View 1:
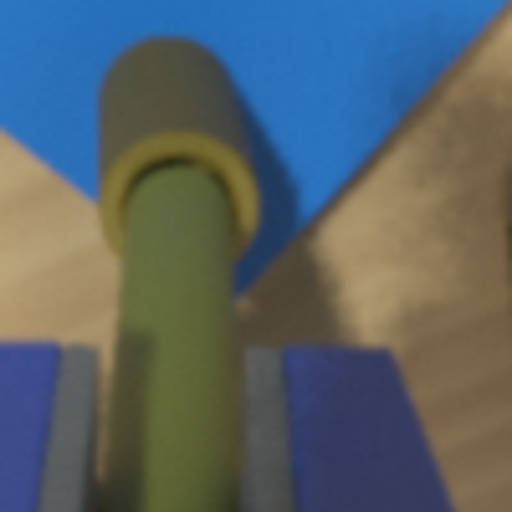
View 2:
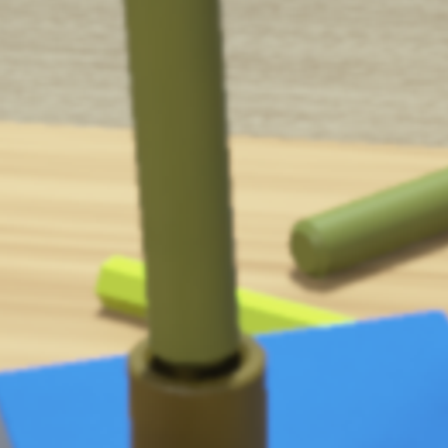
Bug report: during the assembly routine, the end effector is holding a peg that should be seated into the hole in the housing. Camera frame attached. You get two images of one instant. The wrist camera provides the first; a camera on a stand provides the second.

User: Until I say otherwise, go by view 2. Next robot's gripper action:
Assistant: Swing the peg's back end 2 degrees right, pivoting on its tip. Then push it straight in.
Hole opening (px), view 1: (179, 210)
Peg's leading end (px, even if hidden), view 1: (178, 212)
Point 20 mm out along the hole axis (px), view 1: (189, 299)
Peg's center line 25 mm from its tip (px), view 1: (175, 325)
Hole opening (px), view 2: (196, 355)
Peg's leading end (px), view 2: (195, 352)
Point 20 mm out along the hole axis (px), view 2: (191, 167)
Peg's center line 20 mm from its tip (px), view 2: (183, 161)
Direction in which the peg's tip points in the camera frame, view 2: [0.06, 0.90, 0.43]
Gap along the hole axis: 0 mm
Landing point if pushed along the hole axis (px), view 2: (195, 355)
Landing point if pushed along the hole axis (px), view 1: (178, 211)
